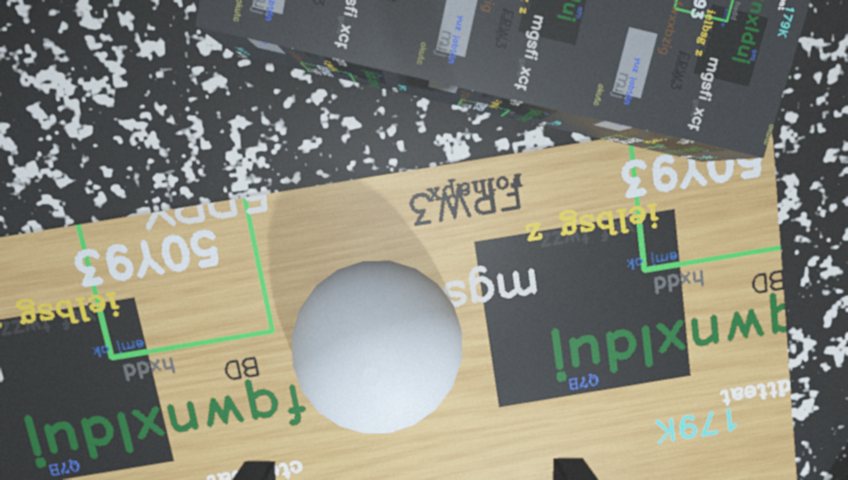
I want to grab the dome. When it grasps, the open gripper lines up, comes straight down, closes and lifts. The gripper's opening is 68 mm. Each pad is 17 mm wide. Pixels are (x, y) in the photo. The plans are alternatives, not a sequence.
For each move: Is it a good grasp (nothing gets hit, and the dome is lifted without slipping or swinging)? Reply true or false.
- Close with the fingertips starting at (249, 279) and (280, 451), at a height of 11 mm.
false
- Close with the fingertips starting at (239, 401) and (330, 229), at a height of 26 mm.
false
